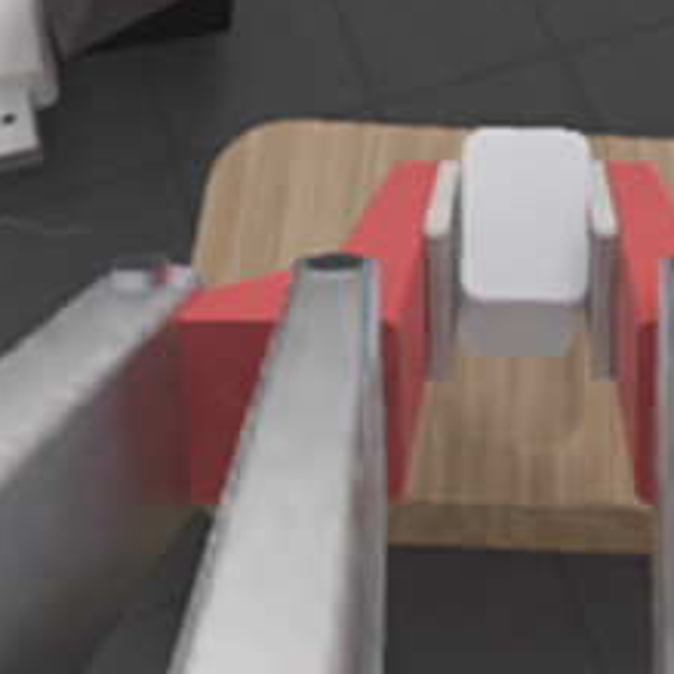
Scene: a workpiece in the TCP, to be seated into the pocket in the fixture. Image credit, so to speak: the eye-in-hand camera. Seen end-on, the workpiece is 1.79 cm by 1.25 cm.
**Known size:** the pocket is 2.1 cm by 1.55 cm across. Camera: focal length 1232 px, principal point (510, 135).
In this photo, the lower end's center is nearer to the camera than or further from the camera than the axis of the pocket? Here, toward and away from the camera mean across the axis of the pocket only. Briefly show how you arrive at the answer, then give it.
Lower end at (516, 279), pocket at (509, 358)
Gap along the axis ≈ 15.6 mm
Pushed straight in, it lands at (510, 337)
Its miss has a component of 21.6 px further from the camera
Scale that way ≈ 7.52 px/mm
Offset = 21.6 / 7.52 = 2.9 mm
Final answer: Further
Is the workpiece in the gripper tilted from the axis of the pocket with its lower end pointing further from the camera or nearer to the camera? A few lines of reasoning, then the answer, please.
Lower end at (516, 279)
20 mm back along its center line: (525, 218)
If it were straight, that would be at (526, 186)
The difference has a component of 29.7 px nearer to the camera
At about 8.68 px/mm, that's 29.7 / 8.68 = 3.4 mm
Its rear end leans asin(3.4 / 20) = 10° that way, so its lower end points further from the camera
Final answer: Further
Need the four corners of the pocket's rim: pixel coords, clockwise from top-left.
(451, 279), (573, 285), (573, 444), (441, 438)
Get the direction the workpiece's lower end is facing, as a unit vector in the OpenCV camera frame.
[-0.04, 0.41, 0.91]
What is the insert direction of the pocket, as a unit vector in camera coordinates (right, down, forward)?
[-0.05, 0.56, 0.83]
